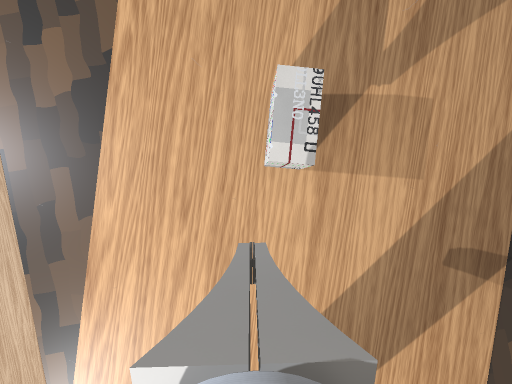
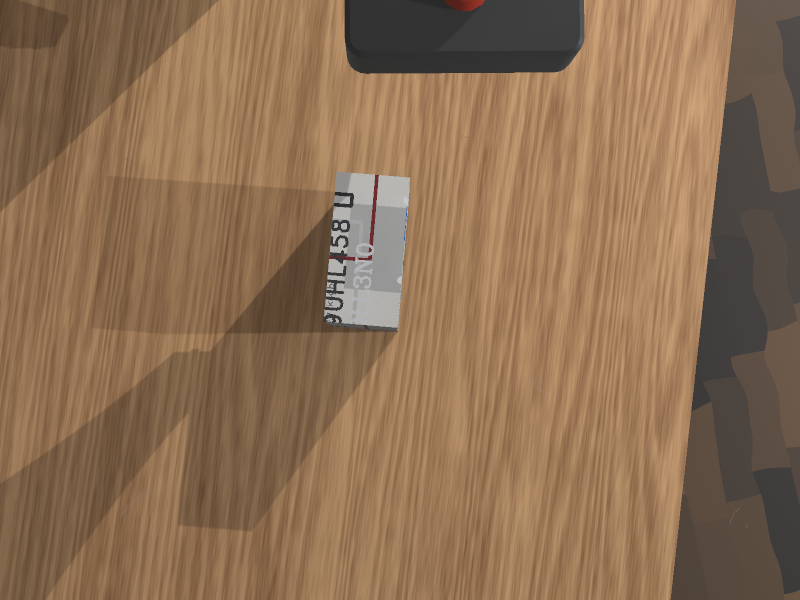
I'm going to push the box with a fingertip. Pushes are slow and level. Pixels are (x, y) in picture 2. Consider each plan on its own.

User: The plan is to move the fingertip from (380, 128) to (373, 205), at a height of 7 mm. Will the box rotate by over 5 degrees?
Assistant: No.

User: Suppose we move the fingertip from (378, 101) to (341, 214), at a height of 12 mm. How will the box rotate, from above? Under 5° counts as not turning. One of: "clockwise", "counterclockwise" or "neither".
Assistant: counterclockwise

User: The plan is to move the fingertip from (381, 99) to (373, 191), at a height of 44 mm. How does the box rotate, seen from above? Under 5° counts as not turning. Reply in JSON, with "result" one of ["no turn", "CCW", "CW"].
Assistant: {"result": "no turn"}
